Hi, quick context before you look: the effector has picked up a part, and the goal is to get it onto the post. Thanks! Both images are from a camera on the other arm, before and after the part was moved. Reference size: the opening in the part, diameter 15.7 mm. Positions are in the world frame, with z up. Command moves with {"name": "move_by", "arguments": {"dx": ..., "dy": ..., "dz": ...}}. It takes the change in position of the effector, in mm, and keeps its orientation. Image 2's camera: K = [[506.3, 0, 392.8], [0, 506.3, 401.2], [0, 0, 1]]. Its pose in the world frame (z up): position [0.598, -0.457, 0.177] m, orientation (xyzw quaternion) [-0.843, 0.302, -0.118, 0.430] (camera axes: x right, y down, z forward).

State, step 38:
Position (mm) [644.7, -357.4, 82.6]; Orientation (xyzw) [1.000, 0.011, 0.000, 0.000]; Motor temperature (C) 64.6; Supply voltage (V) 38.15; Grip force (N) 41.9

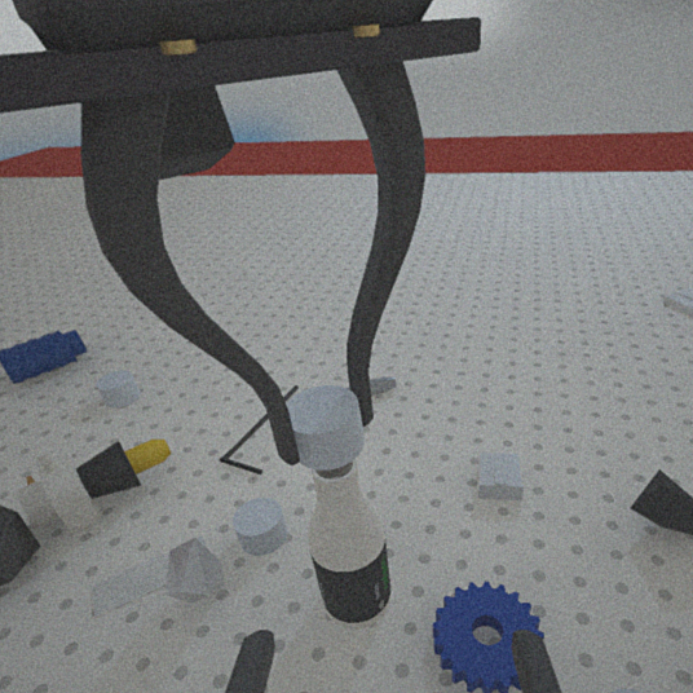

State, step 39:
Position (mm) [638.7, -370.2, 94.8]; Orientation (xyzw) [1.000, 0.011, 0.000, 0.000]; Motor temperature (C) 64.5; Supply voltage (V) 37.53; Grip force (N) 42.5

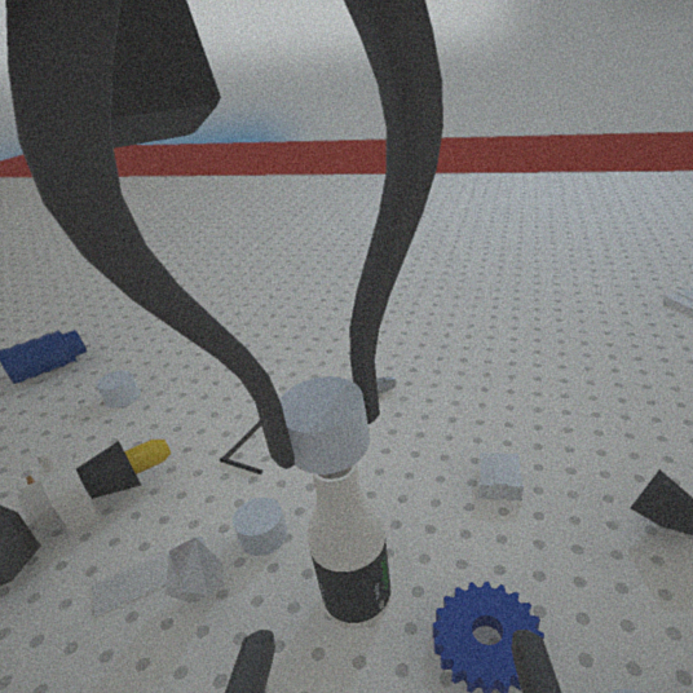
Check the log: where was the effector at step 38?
[644.7, -357.4, 82.6]
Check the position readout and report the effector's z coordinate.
94.8 mm
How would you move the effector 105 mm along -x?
{"name": "move_by", "arguments": {"dx": -105.0, "dy": 0.0, "dz": 0.0}}
